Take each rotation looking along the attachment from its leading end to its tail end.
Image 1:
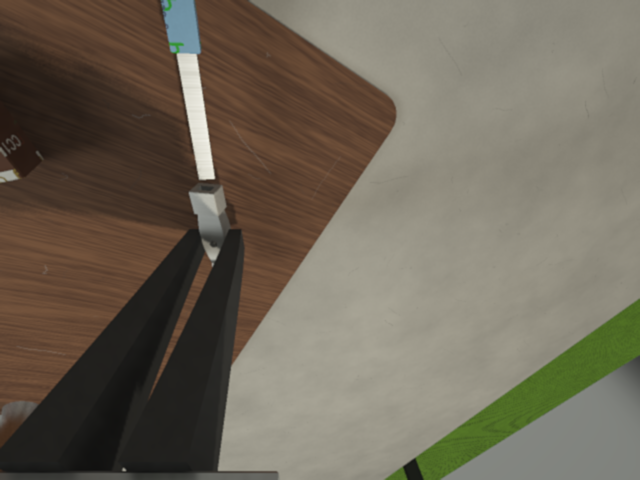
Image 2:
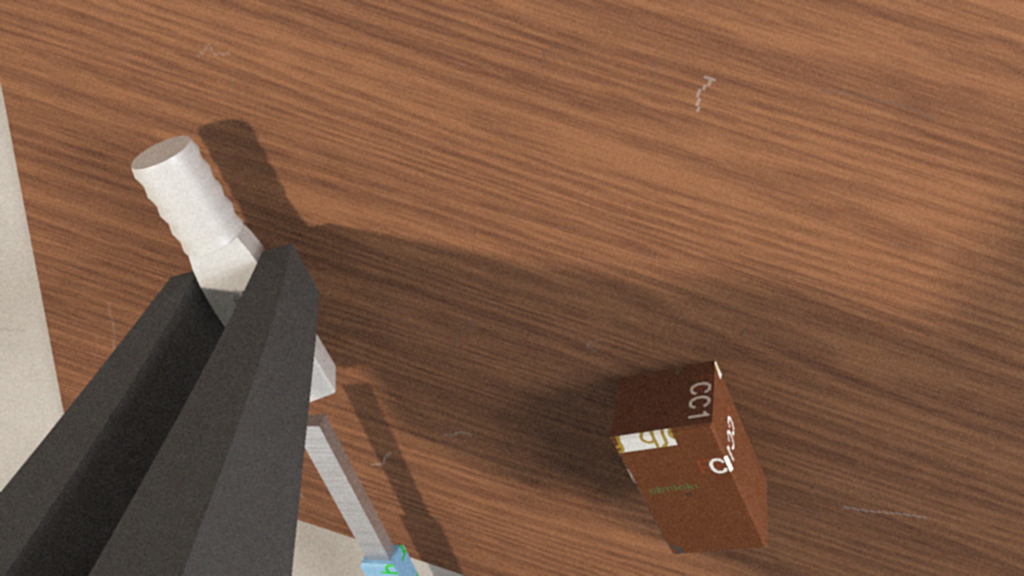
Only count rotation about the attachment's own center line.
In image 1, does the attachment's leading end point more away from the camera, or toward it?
Toward

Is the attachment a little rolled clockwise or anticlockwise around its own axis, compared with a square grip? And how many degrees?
10.5° clockwise

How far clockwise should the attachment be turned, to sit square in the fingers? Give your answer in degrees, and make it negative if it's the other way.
-10.5
